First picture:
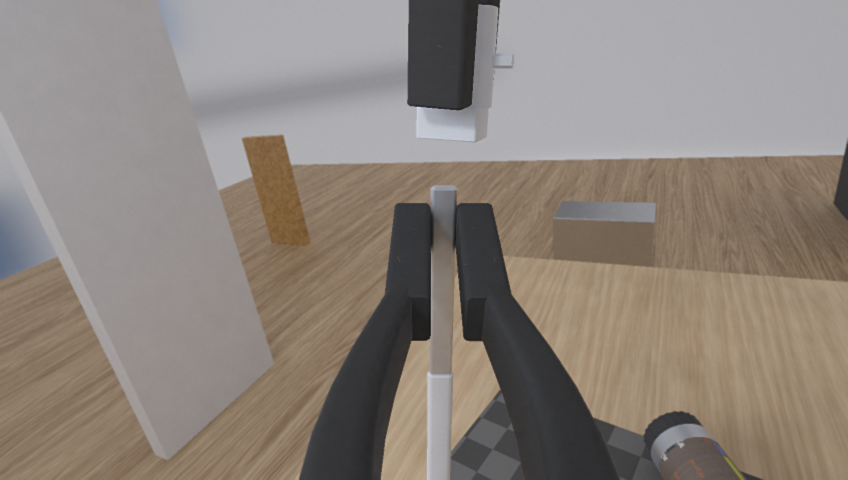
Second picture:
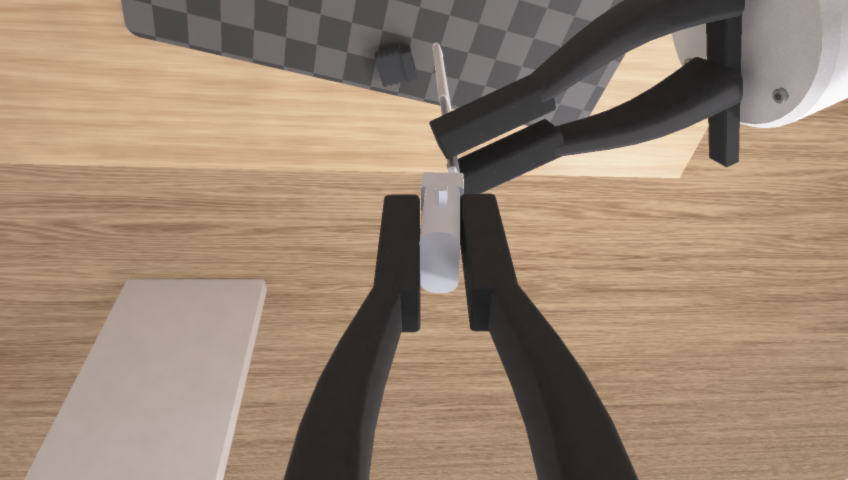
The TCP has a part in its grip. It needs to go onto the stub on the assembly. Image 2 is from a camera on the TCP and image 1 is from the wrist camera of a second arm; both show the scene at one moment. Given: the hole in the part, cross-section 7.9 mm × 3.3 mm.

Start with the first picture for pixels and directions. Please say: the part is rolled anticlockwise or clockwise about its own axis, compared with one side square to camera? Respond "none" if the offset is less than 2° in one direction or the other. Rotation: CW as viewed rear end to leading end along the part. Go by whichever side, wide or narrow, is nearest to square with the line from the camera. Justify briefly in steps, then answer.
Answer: Across its leading end, its midline runs from [423, 136] to [482, 139]
Square to the camera, that would run from [421, 137] to [483, 138]
So it's rolled about 18° clockwise
Final answer: Clockwise
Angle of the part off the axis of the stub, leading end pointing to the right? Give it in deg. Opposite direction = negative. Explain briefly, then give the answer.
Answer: Leading end at [452, 138]
10 mm back along its center line: [453, 99]
If it were straight, that would be at [453, 99]
The difference has a component of 0.5 px to the right
At about 3.8 px/mm, that's 0.5 / 3.8 = 0.1 mm
Its rear end leans asin(0.1 / 10) = 1° that way, so its leading end points to the left
Final answer: -1
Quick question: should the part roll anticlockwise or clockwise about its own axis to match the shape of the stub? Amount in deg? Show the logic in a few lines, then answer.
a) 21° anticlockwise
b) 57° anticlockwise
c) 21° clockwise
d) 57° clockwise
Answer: Across its leading end, its midline runs from [423, 136] to [482, 139]
Matched to the stub, that would run from [421, 137] to [482, 138]
So it's rolled about 21° clockwise
Final answer: a
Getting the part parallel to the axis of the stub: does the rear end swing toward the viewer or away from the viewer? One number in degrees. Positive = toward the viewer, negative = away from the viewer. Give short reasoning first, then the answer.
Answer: If it were straight, the part would be seen about 79° from end-on
It's seen about 83° from end-on
Its rear end leans 83 - 79 = 4° away from the viewer, so its leading end points toward the viewer
Final answer: 4
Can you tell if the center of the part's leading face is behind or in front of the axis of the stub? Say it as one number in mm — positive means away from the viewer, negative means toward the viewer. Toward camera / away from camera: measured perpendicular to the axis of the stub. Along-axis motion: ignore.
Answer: 4.1
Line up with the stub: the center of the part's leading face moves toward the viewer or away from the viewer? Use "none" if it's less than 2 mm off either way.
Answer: Toward
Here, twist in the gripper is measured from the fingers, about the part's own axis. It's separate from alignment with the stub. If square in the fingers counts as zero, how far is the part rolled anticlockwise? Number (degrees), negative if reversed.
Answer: 0
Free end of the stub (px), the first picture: [443, 186]
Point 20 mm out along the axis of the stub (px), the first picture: [445, 111]
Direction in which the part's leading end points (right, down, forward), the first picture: [-0.02, 0.94, 0.33]
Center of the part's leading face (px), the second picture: [442, 195]
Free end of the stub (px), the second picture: [454, 177]
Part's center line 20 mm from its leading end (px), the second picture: [440, 235]
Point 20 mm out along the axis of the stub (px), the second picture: [459, 211]
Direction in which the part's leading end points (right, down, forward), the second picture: [0.06, -0.61, 0.79]
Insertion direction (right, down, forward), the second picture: [-0.02, -0.61, 0.80]
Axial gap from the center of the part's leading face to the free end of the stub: 12.4 mm
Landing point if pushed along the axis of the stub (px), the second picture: [440, 175]
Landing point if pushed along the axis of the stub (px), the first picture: [451, 182]
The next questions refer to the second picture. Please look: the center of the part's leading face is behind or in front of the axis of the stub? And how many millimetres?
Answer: 1.1 mm in front
